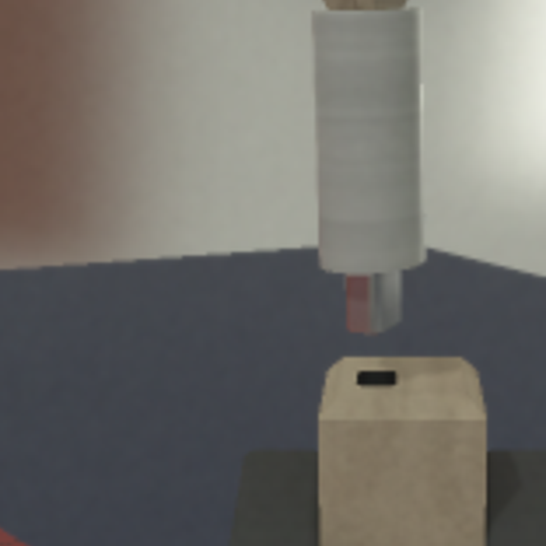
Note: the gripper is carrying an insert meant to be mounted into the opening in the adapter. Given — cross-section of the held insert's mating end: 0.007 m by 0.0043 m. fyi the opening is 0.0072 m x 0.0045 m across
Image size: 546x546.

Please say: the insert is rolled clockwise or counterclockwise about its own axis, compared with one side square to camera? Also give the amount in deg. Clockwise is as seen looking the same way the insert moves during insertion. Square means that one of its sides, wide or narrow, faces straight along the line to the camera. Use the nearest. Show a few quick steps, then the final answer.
Across its leading end, its midline runs from [356, 324] to [391, 327]
Square to the camera, that would run from [354, 326] to [393, 325]
So it's rolled about 25° clockwise
So: 25° clockwise

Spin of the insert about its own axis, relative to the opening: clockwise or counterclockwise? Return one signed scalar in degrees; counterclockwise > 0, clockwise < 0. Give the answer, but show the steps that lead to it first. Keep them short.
Across its leading end, its midline runs from [356, 324] to [391, 327]
Matched to the opening, that would run from [354, 326] to [393, 325]
So it's rolled about 24° clockwise
So: -24

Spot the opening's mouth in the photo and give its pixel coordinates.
[376, 378]

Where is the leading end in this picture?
[374, 325]

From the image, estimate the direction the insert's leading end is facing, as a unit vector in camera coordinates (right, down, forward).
[0.02, 0.97, 0.25]

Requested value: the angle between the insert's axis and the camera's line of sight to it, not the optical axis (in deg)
76

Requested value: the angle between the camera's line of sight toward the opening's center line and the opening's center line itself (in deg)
75

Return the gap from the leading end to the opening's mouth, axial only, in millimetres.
6.6

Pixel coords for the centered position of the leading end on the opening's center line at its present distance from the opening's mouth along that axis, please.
[376, 320]

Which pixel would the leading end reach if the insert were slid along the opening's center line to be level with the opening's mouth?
[374, 384]

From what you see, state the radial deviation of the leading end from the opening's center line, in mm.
2.5
